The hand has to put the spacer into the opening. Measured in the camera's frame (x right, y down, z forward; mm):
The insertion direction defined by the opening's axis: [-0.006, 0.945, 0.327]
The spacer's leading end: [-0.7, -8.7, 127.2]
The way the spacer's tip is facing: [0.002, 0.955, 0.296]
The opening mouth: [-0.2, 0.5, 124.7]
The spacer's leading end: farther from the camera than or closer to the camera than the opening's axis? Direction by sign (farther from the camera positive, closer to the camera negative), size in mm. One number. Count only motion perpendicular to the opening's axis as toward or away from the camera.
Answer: 5.4
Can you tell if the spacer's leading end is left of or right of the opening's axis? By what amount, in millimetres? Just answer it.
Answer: left, 0.6 mm
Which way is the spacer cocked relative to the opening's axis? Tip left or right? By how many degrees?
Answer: right, 0.5°
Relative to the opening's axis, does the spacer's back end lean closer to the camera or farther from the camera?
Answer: farther
